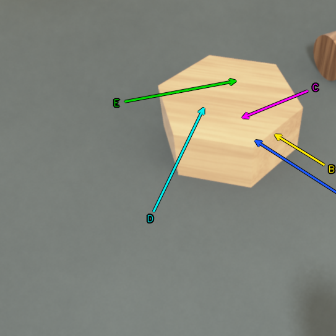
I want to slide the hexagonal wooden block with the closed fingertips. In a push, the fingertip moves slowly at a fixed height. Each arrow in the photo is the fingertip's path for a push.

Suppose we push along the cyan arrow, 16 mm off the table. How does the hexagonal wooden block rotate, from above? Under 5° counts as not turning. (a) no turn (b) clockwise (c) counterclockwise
b
